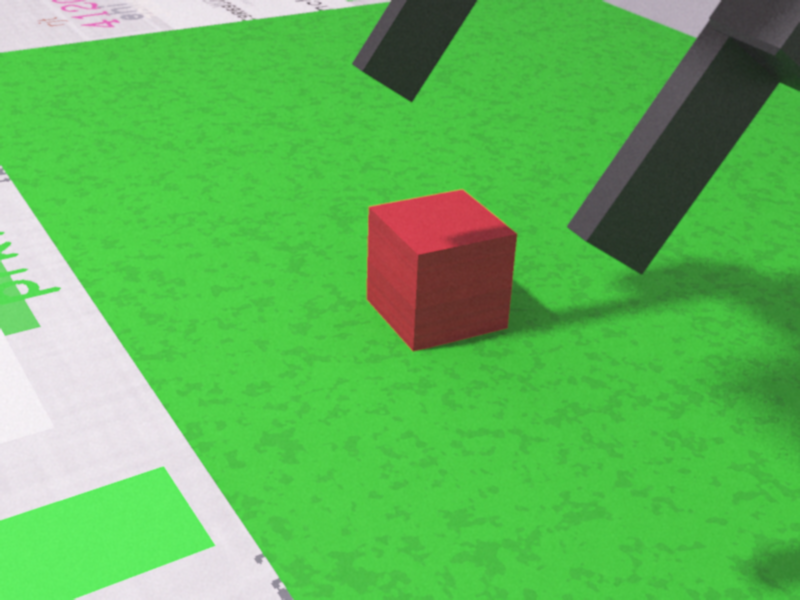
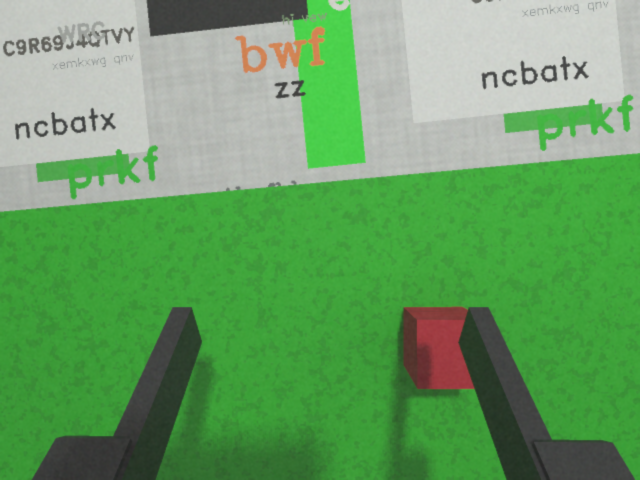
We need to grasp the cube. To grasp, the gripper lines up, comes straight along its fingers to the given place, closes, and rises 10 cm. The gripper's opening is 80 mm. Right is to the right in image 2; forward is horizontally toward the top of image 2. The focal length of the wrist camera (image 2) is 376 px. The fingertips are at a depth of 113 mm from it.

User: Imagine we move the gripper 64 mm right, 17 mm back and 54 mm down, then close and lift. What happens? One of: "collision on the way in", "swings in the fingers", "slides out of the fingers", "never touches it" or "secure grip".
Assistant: secure grip

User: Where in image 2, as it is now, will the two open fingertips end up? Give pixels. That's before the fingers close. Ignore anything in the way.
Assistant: (382, 334) and (565, 334)
